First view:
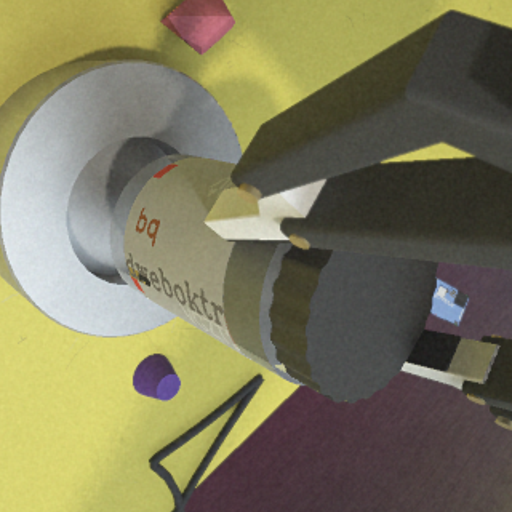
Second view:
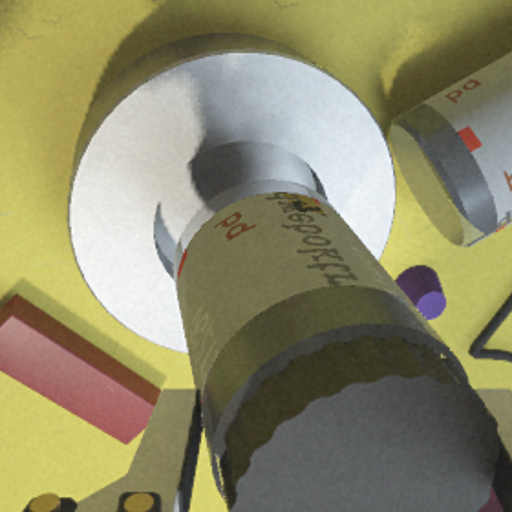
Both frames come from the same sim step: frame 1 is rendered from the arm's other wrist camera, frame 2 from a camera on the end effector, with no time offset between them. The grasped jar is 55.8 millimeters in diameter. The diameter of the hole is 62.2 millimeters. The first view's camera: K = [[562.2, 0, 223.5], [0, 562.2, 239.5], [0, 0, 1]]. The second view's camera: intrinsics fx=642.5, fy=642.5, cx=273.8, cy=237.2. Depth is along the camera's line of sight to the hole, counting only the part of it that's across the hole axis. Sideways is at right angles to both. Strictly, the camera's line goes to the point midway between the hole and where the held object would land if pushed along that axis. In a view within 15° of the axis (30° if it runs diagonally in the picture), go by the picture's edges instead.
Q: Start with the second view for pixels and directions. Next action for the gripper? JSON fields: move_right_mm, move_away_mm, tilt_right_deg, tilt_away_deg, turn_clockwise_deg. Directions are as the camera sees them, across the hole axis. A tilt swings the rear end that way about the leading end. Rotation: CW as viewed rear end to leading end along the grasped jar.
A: {"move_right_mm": -0.7, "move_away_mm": -0.3, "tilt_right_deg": 0, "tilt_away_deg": 0, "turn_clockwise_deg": 0}
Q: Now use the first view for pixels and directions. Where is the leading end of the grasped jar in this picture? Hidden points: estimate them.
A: x=174, y=227
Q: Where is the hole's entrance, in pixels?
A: x=138, y=212
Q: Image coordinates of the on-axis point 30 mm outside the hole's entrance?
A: x=179, y=228
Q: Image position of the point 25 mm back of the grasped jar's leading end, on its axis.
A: x=214, y=242
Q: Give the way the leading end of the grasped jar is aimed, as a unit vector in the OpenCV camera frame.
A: [-0.62, -0.23, 0.75]
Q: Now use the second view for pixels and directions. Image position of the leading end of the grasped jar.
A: x=262, y=261
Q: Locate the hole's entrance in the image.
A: x=244, y=227
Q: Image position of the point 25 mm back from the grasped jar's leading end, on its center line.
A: x=281, y=302
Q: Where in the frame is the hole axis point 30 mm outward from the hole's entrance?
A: x=262, y=268
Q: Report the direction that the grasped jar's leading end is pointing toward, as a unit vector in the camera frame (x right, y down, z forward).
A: [-0.23, -0.42, 0.88]
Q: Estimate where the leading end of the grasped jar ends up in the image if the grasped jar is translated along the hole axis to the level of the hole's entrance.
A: x=246, y=227
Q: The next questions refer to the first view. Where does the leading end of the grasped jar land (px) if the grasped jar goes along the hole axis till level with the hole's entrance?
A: x=139, y=214
